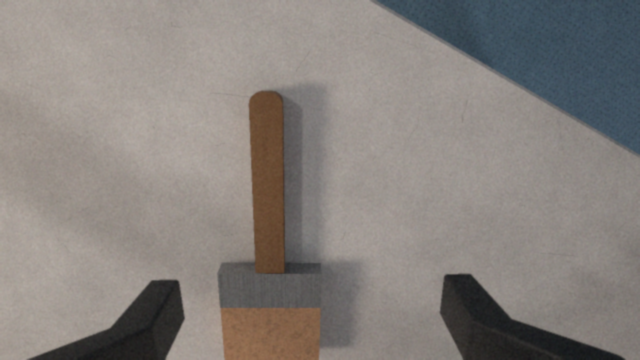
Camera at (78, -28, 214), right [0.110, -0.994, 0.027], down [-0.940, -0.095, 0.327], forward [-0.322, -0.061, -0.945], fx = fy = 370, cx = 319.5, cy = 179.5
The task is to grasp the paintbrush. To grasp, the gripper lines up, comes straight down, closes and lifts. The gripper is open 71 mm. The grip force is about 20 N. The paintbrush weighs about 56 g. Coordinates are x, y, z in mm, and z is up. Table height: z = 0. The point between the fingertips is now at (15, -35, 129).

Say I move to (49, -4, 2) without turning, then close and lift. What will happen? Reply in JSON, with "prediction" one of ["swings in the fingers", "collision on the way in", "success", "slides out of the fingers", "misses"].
{"prediction": "success"}

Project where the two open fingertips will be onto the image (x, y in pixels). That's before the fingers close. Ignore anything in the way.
(197, 101) and (324, 100)

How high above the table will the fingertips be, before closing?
2 mm
